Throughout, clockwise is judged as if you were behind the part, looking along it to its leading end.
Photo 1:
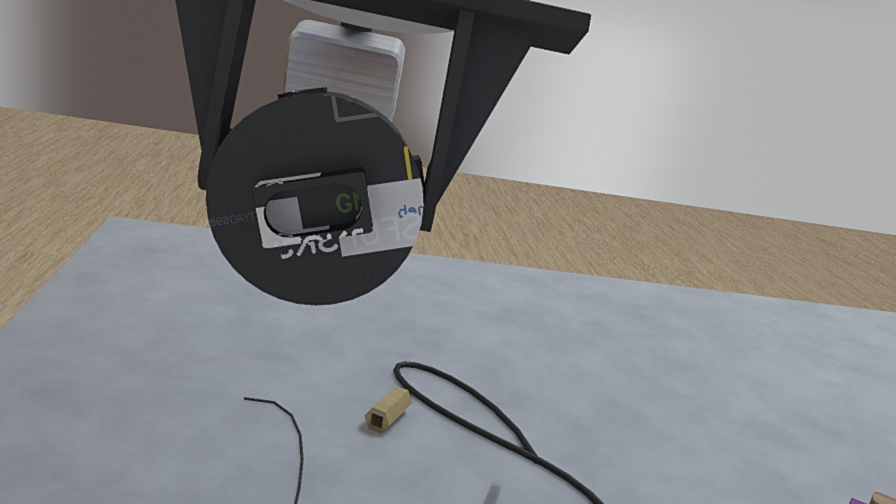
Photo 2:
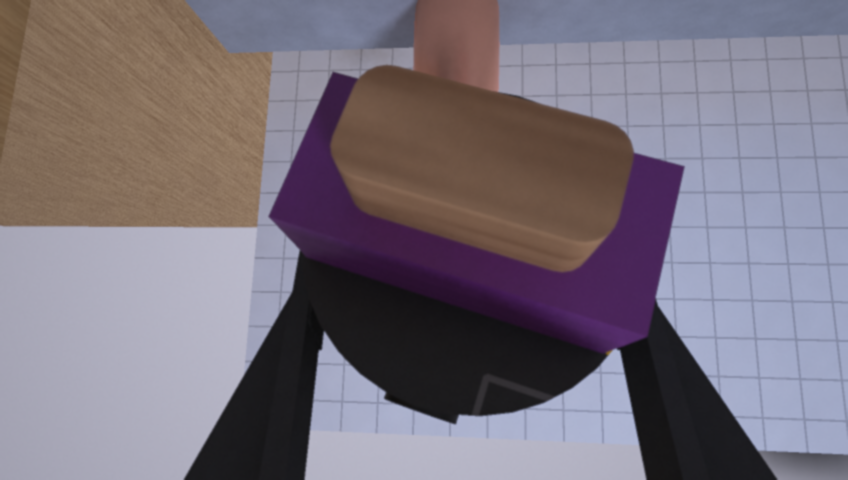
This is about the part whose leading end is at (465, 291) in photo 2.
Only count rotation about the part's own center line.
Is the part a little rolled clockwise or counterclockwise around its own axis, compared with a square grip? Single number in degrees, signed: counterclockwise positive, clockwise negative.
-19

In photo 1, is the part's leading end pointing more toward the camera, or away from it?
Toward
